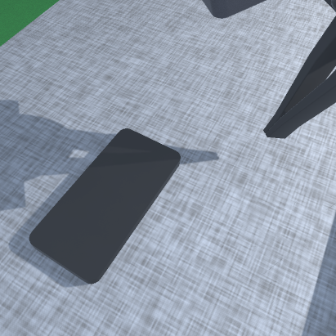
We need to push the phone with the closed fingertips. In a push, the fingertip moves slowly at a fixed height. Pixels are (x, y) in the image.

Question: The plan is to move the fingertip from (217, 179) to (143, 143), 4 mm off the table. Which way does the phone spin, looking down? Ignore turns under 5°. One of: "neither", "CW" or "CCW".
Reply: CCW
